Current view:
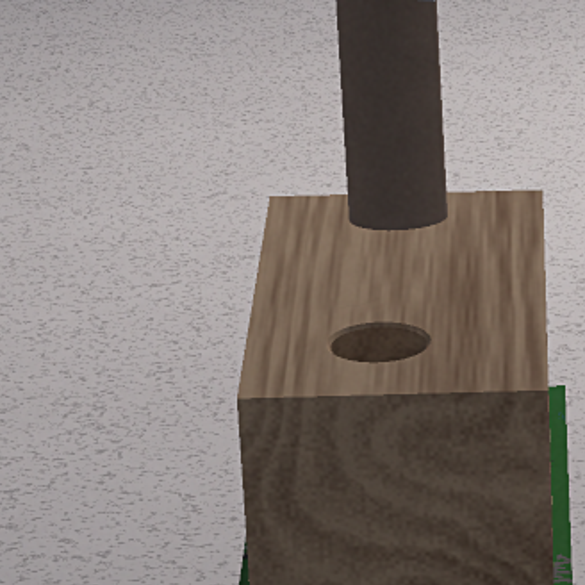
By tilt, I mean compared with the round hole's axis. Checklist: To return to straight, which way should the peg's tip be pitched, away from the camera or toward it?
The tip should be pitched 6° away from the camera.
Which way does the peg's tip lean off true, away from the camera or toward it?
Toward
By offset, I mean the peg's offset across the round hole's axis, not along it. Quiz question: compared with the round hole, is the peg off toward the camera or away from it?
Toward it
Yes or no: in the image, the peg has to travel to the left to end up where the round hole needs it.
Yes
